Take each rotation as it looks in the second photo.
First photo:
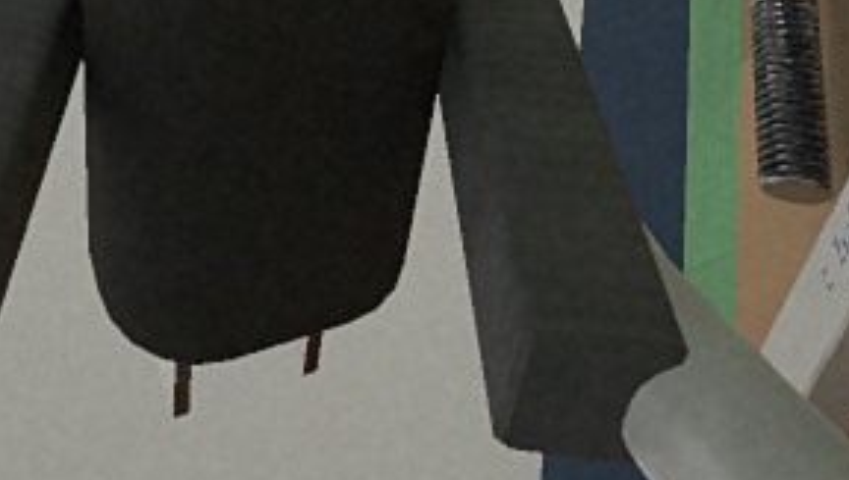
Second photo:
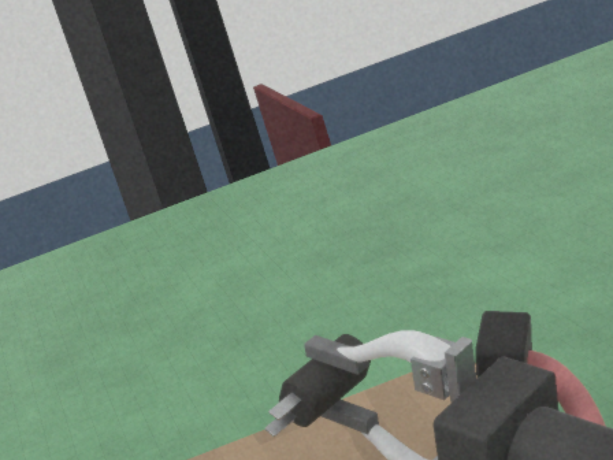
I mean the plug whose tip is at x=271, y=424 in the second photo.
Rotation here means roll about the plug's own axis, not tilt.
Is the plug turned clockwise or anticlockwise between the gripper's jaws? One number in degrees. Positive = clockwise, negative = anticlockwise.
24
